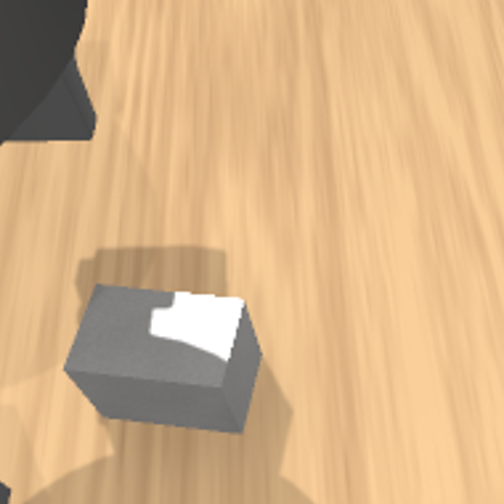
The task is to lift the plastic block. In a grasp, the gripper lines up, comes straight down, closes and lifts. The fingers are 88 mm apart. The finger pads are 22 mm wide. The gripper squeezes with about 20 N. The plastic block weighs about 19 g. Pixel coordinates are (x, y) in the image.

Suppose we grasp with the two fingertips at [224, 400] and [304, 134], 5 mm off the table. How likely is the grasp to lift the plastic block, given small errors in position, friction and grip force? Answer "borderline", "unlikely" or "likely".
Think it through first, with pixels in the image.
Way in: a finger hits the plastic block at [228, 362].
Answer: unlikely
